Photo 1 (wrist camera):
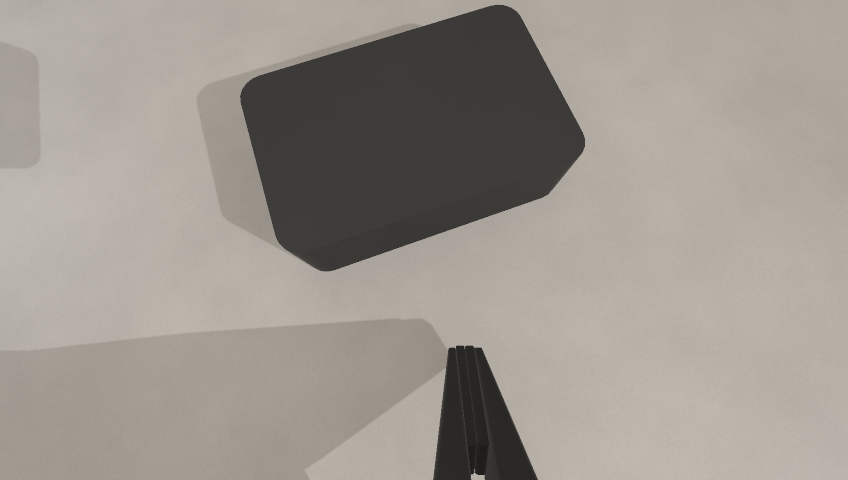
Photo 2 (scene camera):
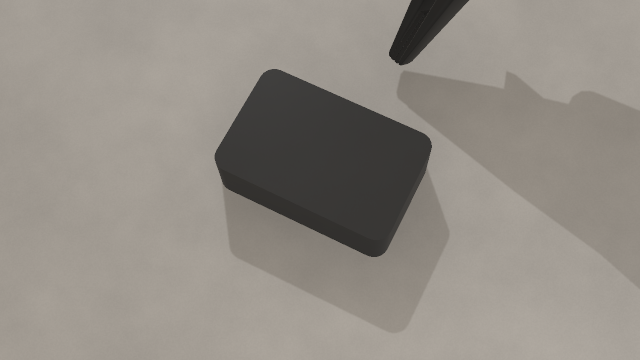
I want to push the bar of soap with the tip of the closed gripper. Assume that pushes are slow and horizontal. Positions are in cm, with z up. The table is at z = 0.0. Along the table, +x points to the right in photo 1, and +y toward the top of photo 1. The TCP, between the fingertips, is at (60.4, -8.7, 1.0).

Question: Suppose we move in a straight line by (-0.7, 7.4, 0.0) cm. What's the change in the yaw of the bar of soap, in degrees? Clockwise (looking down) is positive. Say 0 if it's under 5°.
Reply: -17

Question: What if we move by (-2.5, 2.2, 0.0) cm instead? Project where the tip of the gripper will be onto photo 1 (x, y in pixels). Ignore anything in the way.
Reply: (378, 285)

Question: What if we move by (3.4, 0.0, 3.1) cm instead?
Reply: (642, 366)

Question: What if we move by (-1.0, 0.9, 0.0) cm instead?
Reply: (427, 327)
